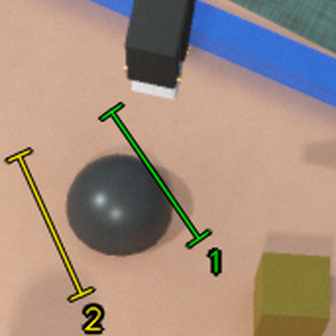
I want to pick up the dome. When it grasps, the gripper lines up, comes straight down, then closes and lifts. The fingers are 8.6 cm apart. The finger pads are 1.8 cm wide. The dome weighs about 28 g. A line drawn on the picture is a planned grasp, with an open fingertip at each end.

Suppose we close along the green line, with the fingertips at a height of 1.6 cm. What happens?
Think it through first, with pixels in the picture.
Open fingertips: (111, 111) and (198, 238)
Way in: clear.
The fingers overlap it by 1.0 cm from their tips.
They meet a corner or a slope.
That's too steep for friction to hold.
Answer: It slips out of the fingers as they lift.
